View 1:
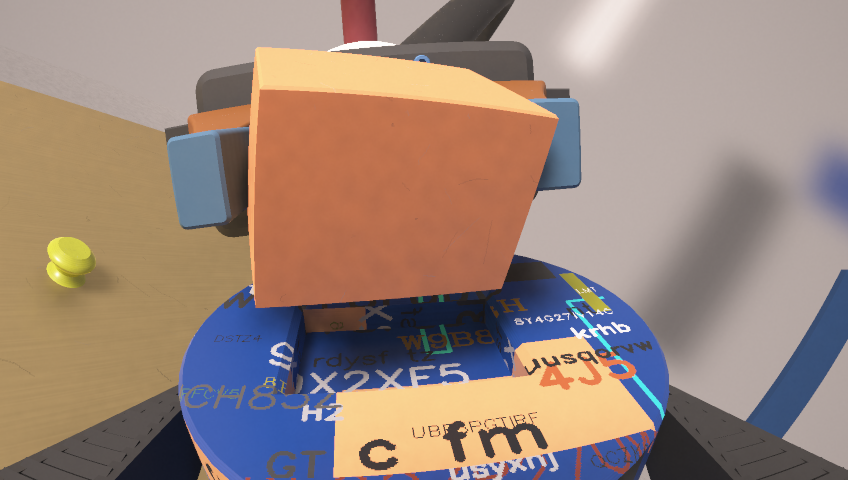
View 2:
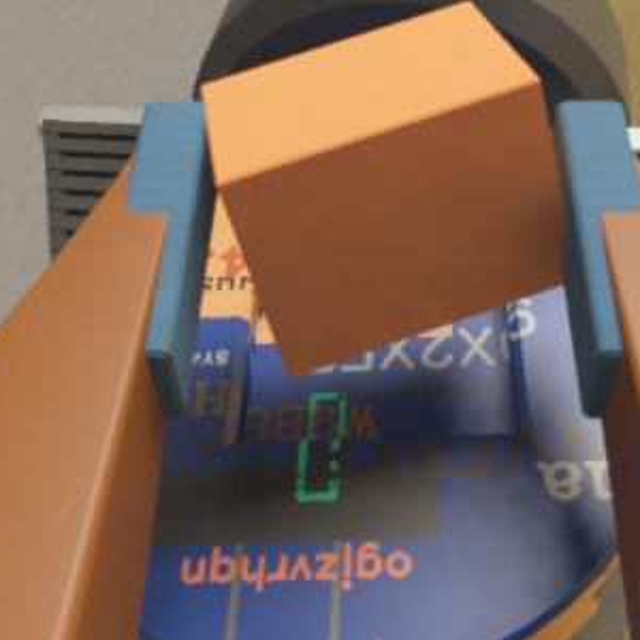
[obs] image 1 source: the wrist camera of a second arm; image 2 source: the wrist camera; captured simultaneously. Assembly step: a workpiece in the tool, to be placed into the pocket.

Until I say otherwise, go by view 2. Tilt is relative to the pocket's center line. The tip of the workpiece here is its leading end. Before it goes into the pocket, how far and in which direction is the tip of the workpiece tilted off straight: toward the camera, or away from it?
13° toward the camera
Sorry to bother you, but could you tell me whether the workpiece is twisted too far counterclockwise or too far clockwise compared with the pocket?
Counterclockwise
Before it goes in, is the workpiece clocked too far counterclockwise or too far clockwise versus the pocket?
counterclockwise
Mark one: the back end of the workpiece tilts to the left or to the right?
left
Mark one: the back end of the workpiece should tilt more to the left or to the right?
right
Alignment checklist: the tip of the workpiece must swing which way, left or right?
left
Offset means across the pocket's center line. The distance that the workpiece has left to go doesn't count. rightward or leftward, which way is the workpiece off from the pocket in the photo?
rightward
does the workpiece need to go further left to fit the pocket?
yes
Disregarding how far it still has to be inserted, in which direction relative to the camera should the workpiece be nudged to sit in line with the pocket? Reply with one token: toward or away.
away
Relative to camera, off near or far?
Near
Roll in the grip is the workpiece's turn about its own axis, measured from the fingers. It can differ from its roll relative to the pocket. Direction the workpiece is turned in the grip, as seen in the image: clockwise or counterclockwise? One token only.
counterclockwise
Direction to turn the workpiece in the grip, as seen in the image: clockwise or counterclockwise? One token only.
clockwise
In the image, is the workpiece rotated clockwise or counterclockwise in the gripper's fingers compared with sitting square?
counterclockwise
